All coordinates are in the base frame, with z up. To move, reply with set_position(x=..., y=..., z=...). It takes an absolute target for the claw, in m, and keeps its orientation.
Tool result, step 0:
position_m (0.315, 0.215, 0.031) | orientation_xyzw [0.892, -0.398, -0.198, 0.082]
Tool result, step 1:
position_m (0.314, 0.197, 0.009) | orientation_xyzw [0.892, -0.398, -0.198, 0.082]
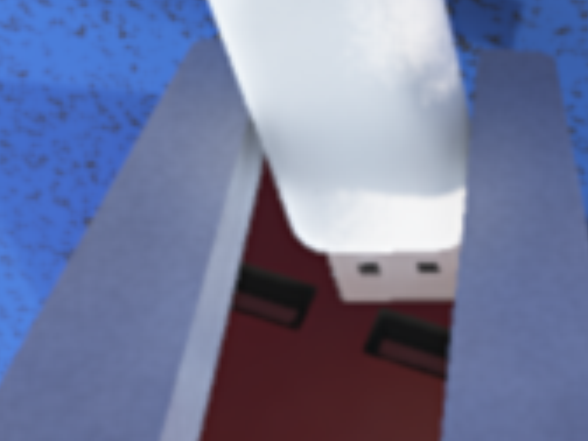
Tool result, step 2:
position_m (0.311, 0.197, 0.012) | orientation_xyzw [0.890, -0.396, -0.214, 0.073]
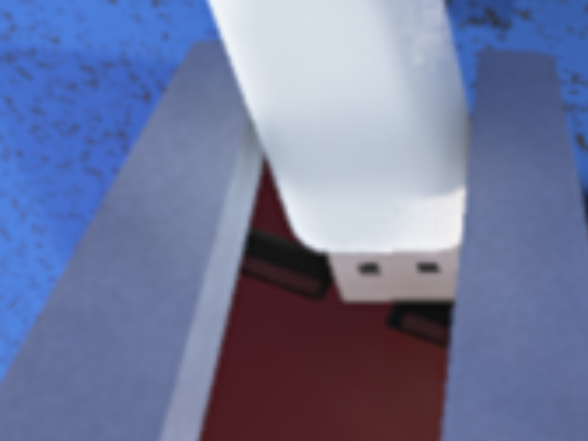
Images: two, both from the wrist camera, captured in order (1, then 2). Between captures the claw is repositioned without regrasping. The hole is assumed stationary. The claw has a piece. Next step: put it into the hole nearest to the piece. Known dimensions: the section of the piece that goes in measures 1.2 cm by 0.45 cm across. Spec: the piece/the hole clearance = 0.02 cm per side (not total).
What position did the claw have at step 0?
(0.315, 0.215, 0.031)
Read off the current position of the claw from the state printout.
(0.311, 0.197, 0.012)
